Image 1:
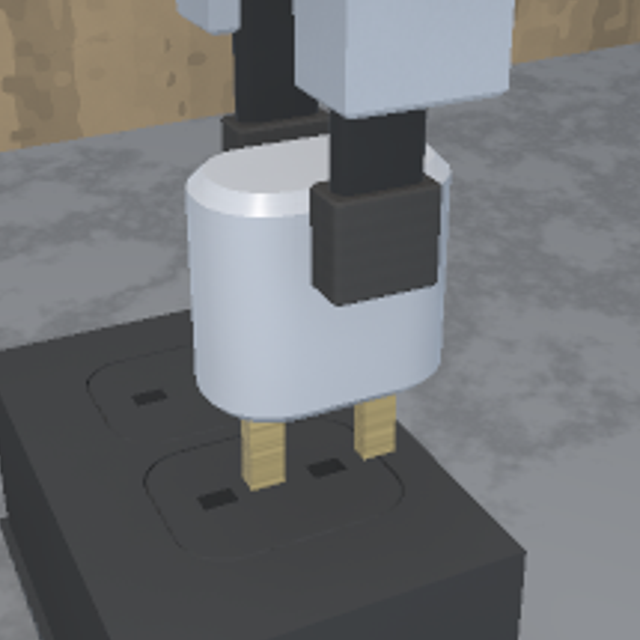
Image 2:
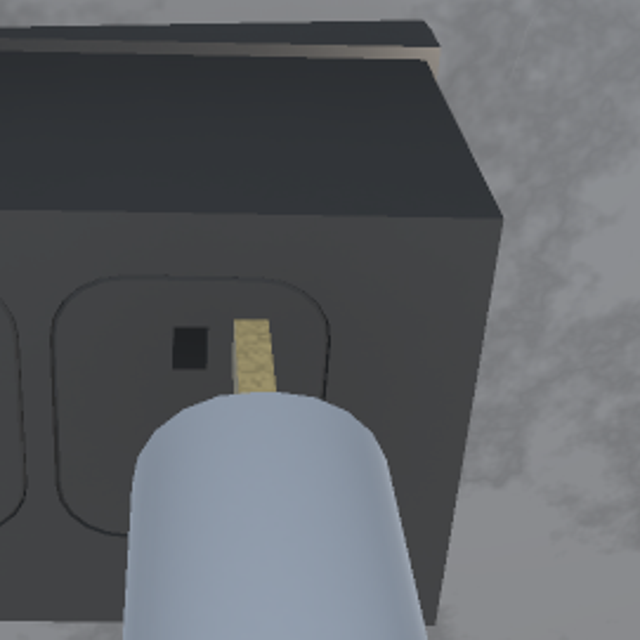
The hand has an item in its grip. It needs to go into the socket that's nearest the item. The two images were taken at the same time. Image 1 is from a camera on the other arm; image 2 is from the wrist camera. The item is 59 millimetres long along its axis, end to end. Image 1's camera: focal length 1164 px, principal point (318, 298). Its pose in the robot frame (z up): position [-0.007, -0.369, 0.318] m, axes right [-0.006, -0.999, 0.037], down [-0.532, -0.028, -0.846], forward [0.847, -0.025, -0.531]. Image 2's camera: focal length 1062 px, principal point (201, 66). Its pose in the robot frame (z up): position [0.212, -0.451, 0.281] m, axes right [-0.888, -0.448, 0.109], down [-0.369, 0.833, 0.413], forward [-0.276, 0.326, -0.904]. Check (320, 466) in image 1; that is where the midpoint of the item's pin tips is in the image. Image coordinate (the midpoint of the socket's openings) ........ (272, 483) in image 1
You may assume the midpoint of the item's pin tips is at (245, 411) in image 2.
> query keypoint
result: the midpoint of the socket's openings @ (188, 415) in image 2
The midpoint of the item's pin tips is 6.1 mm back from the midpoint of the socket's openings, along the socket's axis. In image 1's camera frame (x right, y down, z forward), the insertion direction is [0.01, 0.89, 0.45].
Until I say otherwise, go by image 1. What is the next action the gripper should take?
Shift the item 8.7 mm to the left and 3.7 mm further from the camera. Then push it straight in.
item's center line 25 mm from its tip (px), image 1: (320, 346)
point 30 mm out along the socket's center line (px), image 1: (268, 341)
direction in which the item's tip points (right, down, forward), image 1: [0.00, 0.89, 0.45]
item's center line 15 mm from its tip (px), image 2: (252, 507)
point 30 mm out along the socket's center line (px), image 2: (187, 619)
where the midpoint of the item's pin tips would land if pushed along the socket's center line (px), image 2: (243, 377)
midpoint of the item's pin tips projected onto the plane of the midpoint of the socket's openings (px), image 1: (320, 494)
